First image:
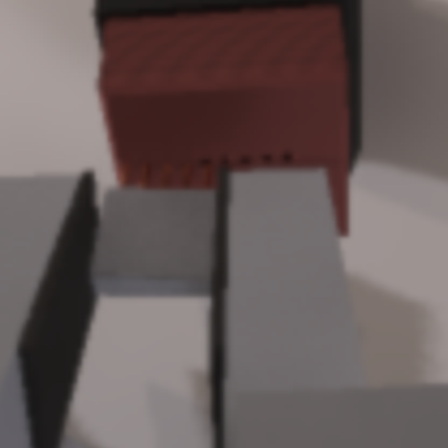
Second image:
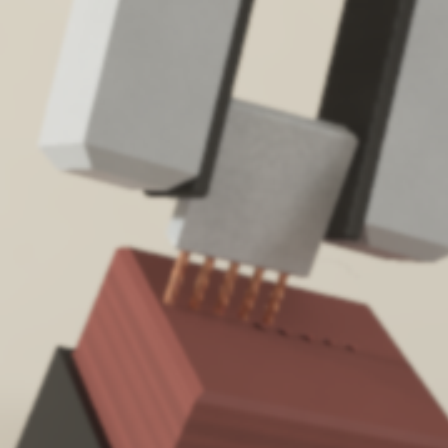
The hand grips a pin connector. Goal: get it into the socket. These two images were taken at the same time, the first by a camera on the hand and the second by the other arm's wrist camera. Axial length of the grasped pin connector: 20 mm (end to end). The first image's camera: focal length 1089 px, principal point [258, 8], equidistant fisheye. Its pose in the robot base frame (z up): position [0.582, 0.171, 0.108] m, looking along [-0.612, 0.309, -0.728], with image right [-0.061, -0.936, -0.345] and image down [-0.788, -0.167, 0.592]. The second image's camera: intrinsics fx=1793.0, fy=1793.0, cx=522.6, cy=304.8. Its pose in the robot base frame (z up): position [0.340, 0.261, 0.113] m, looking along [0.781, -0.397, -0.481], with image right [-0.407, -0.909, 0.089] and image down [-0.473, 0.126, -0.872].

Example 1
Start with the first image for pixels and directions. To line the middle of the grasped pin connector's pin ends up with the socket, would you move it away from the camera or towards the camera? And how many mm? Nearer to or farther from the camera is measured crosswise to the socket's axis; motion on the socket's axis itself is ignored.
towards, 0.8 mm
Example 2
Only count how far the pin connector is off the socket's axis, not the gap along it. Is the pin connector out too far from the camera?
Yes
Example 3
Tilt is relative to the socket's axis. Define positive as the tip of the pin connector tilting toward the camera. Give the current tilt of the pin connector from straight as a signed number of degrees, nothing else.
-5
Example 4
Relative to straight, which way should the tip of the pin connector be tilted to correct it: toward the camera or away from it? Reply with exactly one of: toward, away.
toward
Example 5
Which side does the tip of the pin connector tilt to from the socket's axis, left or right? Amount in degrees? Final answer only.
right, 3°
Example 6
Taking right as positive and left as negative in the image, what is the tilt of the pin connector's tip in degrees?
3°
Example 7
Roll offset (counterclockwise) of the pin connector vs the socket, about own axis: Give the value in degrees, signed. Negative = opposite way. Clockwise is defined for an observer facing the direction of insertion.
-3
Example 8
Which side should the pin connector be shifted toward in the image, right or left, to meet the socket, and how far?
Right, 9.7 mm
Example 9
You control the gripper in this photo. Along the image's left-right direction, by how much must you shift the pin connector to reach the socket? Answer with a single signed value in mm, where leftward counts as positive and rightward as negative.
-9.7 mm
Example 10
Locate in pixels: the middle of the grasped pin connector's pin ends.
[167, 166]
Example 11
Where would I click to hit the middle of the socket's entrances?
[246, 160]
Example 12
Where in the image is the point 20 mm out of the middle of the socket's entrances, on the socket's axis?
[249, 289]
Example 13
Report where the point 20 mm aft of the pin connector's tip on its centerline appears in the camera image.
[153, 285]
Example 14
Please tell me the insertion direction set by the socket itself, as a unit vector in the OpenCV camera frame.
[-0.03, -0.61, 0.79]
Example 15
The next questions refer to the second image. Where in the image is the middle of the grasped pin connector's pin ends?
[218, 312]
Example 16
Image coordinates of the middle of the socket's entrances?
[306, 337]
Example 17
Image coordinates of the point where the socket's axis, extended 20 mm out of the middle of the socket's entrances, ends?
[387, 158]
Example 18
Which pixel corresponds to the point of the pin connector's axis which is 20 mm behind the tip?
[285, 118]
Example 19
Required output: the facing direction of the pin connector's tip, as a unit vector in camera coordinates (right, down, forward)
[-0.35, 0.90, 0.25]
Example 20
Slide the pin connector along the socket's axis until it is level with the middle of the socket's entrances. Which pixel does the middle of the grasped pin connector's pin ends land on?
[217, 316]
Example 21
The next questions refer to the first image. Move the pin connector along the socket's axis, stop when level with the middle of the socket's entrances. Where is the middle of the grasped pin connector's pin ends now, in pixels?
[167, 164]
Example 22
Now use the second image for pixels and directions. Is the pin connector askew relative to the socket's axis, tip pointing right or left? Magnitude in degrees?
right, 4°
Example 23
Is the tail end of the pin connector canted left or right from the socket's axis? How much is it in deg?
left, 4°
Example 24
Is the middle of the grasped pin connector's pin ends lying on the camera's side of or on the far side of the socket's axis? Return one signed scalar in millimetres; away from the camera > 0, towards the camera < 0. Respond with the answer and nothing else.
-4.3
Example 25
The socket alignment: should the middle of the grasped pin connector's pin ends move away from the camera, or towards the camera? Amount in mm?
away, 4.3 mm
